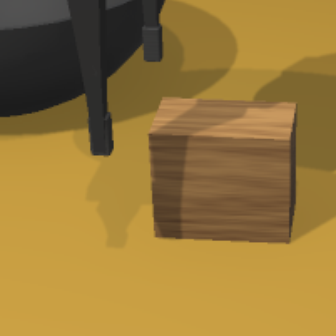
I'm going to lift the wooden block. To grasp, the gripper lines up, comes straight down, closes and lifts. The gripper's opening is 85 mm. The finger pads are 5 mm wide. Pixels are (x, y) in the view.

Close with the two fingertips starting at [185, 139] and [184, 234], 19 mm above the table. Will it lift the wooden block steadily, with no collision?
Yes.
